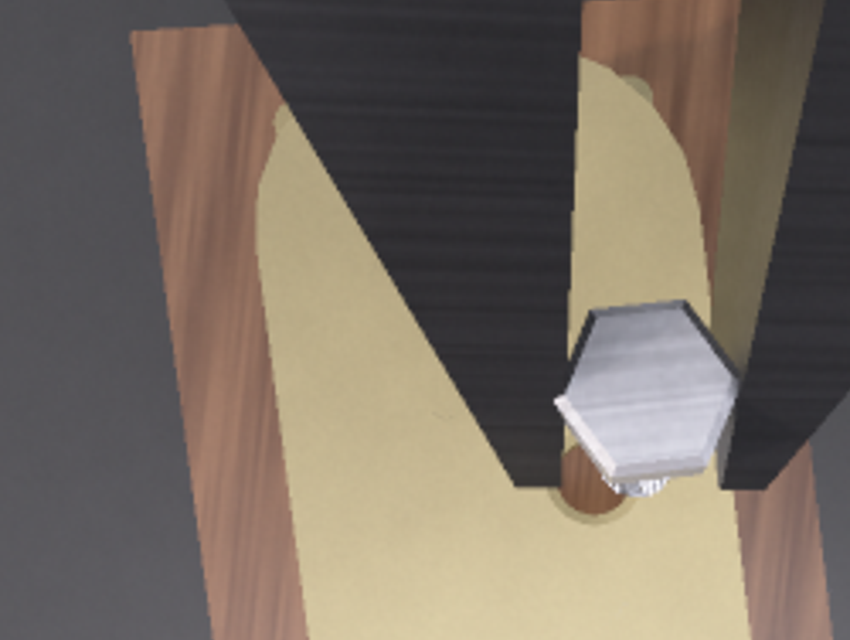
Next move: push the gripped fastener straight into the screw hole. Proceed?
No. Tilt the gripped fastener's back end 3° right, pivoting on its tip. Shift the gripped fastener 3.8 mm left and 0.6 mm down in the image. Then push it straight in.
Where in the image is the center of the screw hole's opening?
(594, 476)
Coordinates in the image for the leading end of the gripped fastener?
(635, 460)
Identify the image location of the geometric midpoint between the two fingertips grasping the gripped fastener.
(636, 422)
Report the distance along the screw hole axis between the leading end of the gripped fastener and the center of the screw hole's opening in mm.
Unclear from nearly end-on: roughly 3 to 24 mm. A side view would help.
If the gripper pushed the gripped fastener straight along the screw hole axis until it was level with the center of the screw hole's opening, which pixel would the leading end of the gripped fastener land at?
(629, 471)
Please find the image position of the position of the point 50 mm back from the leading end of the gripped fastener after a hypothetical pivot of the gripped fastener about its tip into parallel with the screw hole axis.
(678, 389)
